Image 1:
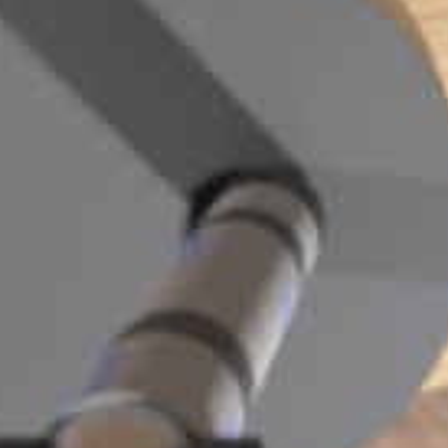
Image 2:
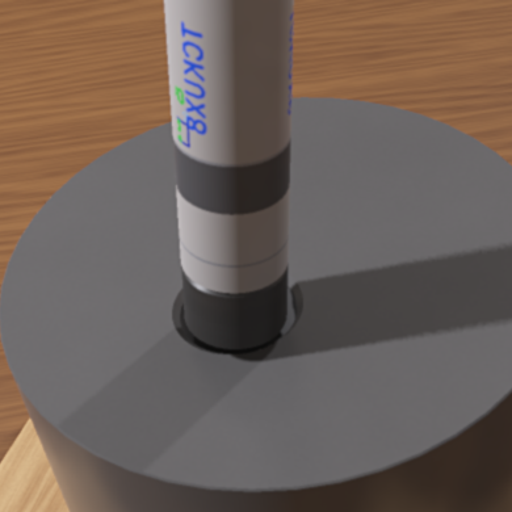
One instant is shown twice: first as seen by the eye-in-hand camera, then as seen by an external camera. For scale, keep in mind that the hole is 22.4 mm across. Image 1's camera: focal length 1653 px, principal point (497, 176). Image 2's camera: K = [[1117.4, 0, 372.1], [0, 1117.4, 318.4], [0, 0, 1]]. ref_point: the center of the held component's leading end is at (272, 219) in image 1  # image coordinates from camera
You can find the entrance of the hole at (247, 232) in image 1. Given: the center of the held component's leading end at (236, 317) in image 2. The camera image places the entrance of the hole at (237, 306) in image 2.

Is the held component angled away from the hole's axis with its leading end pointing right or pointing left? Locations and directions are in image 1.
right

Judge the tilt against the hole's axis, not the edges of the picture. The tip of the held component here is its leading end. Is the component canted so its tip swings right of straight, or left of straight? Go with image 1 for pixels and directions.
Right

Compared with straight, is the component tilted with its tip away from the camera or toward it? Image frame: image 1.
It's tilted with its tip away from the camera.

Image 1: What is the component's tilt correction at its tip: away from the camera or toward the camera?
The tip needs 3° toward the camera.

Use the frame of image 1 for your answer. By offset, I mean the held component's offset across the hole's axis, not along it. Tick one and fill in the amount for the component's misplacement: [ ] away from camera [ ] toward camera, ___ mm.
Toward camera, 3.8 mm

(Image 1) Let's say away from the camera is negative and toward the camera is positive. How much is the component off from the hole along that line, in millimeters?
+3.8 mm
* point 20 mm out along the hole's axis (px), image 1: (241, 269)
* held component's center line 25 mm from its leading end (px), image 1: (251, 255)
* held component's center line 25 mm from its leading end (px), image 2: (233, 209)
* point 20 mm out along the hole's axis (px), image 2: (223, 226)
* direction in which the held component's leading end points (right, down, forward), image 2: [-0.07, 0.73, 0.68]
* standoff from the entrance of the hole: 2.7 mm
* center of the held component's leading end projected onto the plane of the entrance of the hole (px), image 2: (238, 327)
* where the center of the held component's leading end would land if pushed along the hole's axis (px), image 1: (272, 214)
